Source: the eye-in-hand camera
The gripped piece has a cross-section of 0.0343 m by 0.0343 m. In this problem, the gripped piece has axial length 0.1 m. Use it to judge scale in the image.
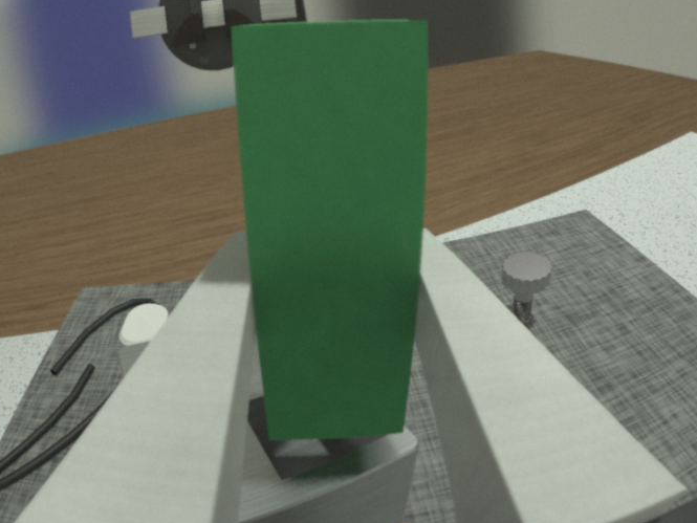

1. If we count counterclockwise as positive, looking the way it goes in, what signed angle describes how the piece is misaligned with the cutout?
-26°
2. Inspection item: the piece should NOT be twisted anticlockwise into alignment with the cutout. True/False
False
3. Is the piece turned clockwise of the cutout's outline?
Yes.
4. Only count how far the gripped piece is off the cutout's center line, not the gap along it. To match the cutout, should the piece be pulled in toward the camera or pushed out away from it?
Pushed out
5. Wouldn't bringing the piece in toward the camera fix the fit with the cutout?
No
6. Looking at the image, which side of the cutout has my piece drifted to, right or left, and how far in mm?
Right, 7.2 mm
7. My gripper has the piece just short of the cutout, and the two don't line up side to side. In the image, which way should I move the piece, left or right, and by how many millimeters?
Left, 7.2 mm
